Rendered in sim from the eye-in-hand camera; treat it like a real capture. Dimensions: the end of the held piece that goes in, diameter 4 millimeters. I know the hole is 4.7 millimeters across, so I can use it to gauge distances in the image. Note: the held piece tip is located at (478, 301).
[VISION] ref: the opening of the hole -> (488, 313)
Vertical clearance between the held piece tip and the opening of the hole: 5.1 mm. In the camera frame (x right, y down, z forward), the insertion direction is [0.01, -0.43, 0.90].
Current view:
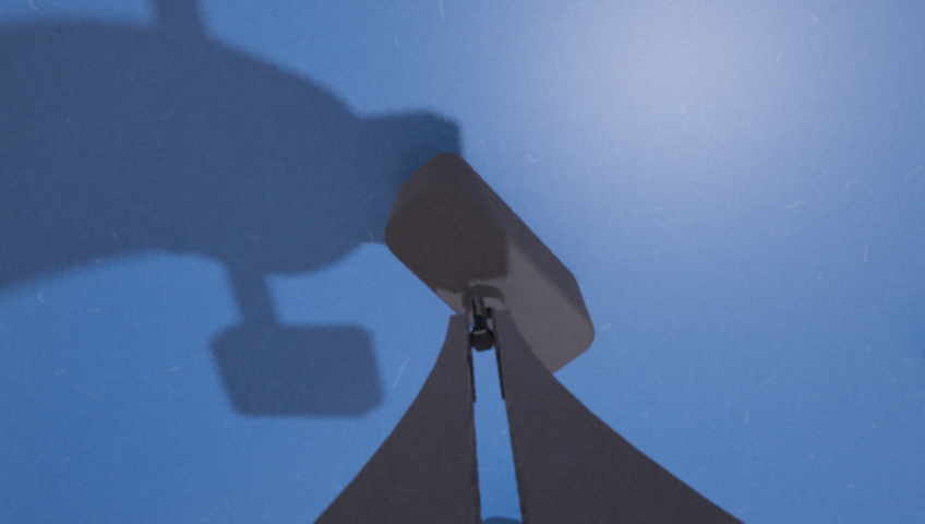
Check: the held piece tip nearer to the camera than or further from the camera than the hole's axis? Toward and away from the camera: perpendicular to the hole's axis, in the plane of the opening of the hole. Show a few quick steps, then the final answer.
Tip at (478, 301), hole at (488, 313)
Gap along the axis ≈ 5.1 mm
Pushed straight in, it lands at (477, 293)
Its miss has a component of 20.4 px nearer to the camera
Scale that way ≈ 2.73 px/mm
Offset = 20.4 / 2.73 = 7.5 mm
Final answer: nearer
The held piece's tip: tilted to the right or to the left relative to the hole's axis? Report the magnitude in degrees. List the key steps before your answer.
Tip at (478, 301)
20 mm back along its center line: (481, 332)
If it were straight, that would be at (479, 337)
The difference has a component of 2.5 px to the right
At about 3.64 px/mm, that's 2.5 / 3.64 = 0.7 mm
Its back end leans asin(0.7 / 20) = 2° that way, so its tip points to the left
Final answer: 2° left
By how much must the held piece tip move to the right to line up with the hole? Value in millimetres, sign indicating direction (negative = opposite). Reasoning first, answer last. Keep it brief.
Tip at (478, 301), hole at (488, 313)
Gap along the axis ≈ 5.1 mm
Pushed straight in, it lands at (477, 293)
Its miss has a component of 9.8 px to the left
Scale that way ≈ 3.14 px/mm
Offset = 9.8 / 3.14 = 3.1 mm
Final answer: 3.1
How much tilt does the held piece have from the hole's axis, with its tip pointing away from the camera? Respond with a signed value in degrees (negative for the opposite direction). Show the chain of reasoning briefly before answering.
Tip at (478, 301)
20 mm back along its center line: (481, 332)
If it were straight, that would be at (479, 337)
The difference has a component of 4.2 px nearer to the camera
At about 3.08 px/mm, that's 4.2 / 3.08 = 1.4 mm
Its back end leans asin(1.4 / 20) = 4° that way, so its tip points further from the camera
Final answer: 4
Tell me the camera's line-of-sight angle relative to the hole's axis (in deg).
31
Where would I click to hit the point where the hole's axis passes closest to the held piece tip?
(489, 321)
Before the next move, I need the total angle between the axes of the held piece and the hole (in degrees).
4
